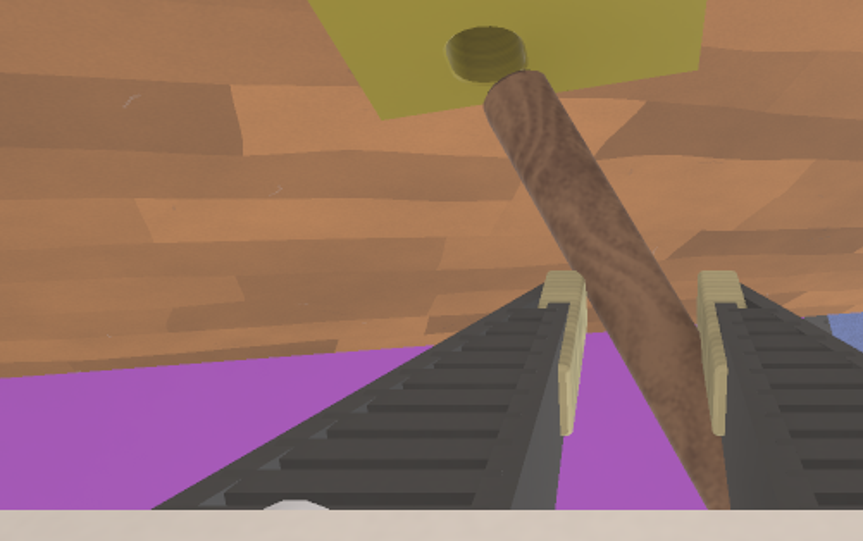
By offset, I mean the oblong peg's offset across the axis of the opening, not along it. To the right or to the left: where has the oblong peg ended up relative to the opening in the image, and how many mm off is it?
To the right, 3.3 mm
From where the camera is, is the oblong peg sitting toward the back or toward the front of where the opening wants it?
back
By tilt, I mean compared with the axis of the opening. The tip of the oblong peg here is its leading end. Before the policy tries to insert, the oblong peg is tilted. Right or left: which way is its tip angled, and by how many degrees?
Left, 19 degrees
